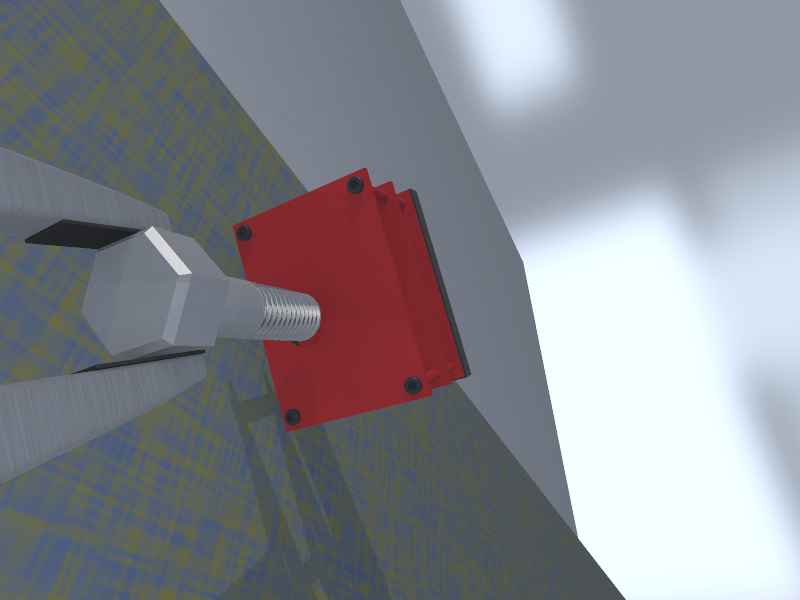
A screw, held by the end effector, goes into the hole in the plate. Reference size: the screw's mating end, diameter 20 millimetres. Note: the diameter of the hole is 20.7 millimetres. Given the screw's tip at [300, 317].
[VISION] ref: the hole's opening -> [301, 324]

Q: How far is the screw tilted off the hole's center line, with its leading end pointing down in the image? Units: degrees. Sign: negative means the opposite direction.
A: 6
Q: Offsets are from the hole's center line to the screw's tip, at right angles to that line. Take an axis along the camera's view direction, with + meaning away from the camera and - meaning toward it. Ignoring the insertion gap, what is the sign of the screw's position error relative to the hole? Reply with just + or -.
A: -
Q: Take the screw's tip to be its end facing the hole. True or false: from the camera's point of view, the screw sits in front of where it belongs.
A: True
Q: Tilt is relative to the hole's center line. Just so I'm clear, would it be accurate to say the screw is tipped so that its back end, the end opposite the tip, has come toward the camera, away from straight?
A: Yes
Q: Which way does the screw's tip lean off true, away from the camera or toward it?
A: Away
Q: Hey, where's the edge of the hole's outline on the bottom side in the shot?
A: [304, 348]
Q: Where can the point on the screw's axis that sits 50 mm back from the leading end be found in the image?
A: [222, 306]
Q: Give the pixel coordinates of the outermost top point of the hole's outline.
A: [299, 299]
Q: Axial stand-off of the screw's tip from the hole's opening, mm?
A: 6 mm
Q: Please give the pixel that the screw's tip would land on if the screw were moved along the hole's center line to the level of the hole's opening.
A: [308, 316]
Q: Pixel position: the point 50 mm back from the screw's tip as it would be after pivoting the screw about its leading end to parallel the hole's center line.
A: [215, 324]
